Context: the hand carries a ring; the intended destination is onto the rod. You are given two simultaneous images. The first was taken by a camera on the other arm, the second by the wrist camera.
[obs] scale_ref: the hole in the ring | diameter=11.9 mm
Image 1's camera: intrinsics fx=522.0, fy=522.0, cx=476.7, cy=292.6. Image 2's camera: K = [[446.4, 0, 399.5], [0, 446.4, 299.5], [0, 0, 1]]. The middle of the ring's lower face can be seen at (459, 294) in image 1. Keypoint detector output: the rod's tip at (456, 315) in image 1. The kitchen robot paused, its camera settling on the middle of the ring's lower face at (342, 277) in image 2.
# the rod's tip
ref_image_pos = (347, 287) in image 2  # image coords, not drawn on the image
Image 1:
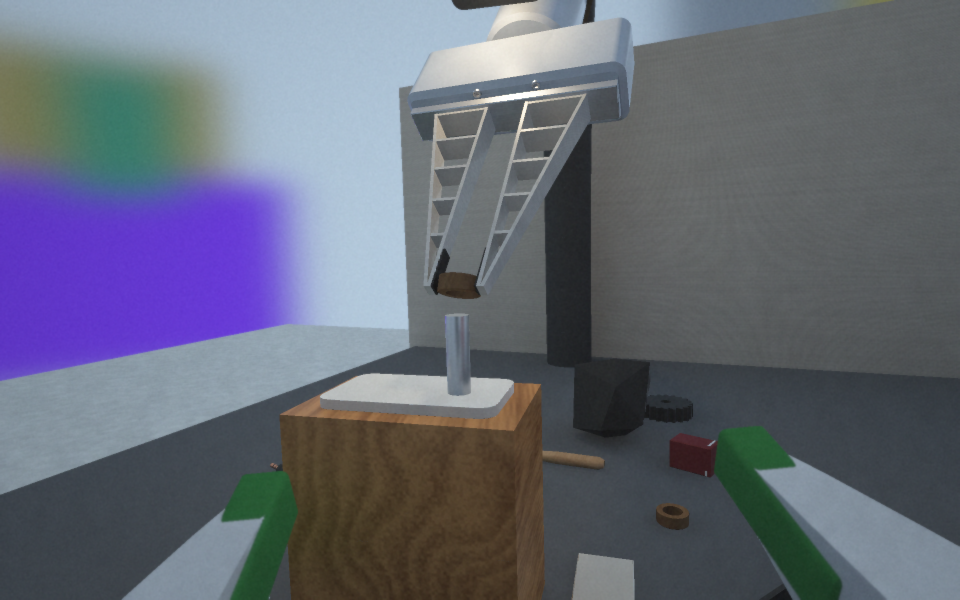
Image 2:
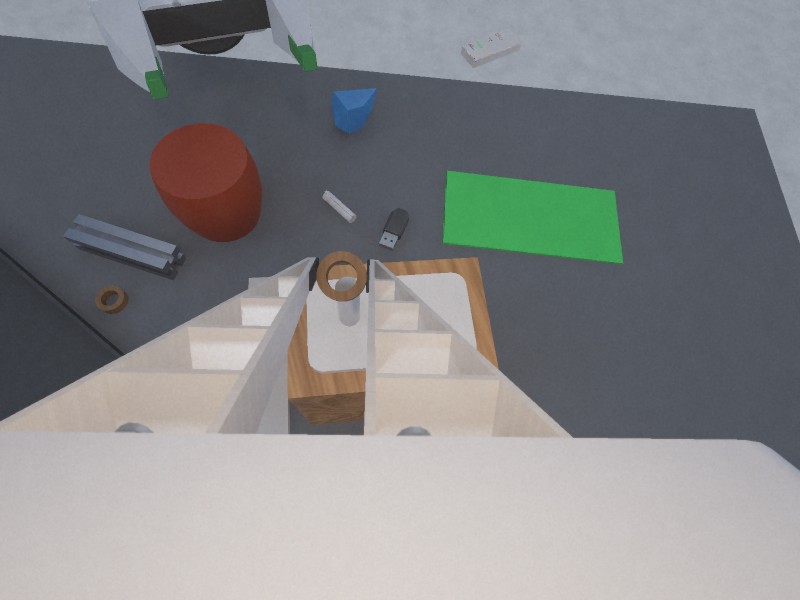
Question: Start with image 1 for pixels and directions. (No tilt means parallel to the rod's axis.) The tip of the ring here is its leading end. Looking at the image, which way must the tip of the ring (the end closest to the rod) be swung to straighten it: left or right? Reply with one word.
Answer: right

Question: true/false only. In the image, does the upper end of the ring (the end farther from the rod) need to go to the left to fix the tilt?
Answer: true

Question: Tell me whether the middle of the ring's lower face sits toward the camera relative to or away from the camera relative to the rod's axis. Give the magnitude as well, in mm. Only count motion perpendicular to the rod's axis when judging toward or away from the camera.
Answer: toward, 1 mm
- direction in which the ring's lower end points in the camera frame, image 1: [-0.10, 0.97, -0.22]
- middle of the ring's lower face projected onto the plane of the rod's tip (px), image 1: (459, 315)
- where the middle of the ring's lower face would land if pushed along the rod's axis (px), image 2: (343, 287)

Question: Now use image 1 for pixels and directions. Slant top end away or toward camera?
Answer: toward

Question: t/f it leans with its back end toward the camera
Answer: false

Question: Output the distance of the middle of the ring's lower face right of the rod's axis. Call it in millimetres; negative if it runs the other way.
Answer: +1
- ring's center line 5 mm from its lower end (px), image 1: (460, 283)
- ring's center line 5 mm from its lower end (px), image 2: (341, 276)
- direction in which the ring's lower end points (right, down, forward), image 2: [-0.07, 0.05, 1.00]
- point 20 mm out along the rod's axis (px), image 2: (345, 266)
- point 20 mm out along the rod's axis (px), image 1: (455, 269)
